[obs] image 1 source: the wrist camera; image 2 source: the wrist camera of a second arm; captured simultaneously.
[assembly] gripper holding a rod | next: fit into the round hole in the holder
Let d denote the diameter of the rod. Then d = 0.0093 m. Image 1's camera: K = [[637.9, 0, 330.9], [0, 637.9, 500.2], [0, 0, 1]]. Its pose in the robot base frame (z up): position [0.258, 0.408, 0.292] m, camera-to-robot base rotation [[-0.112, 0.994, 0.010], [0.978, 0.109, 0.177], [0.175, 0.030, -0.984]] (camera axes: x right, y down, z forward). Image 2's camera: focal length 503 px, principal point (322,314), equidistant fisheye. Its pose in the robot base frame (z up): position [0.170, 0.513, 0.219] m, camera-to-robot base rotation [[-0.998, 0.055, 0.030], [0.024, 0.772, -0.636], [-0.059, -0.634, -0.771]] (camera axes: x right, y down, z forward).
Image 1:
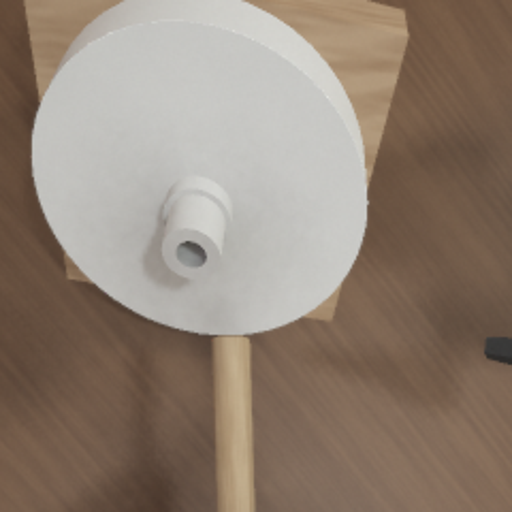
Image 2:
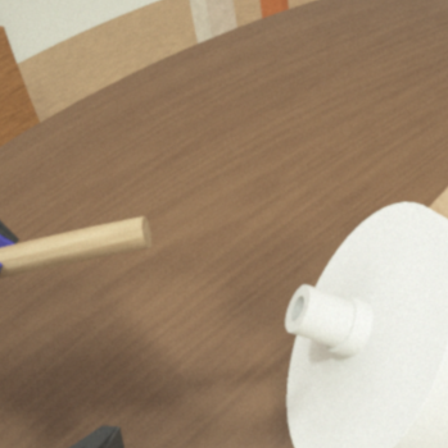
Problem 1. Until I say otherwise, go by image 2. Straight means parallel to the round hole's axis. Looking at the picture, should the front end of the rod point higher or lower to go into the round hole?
lower
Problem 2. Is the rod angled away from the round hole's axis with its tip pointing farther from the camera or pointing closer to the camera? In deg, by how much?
Closer, 20°
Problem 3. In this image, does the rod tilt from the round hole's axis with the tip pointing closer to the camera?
Yes
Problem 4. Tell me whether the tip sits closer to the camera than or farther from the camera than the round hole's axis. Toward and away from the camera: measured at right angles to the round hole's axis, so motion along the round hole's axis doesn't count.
Closer
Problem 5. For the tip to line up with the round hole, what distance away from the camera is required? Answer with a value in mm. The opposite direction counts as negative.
+28.7
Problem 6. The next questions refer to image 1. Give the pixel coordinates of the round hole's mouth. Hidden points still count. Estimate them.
(191,254)
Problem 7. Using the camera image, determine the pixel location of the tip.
(230,340)
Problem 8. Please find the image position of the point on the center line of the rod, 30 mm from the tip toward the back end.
(234,461)
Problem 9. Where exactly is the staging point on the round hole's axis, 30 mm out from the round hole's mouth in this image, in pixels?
(179,316)
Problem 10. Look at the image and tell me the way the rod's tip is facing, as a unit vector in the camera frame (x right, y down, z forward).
[-0.03, -1.00, -0.02]
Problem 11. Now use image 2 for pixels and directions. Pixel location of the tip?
(146,232)
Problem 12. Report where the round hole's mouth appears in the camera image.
(297,308)
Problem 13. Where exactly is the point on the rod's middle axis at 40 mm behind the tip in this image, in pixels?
(26,257)
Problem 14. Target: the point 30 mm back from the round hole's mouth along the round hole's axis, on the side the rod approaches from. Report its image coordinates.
(223,281)
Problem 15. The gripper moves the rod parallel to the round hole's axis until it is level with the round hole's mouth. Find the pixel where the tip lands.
(334,303)
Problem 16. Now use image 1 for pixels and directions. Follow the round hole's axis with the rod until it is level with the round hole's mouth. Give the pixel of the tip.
(247,194)
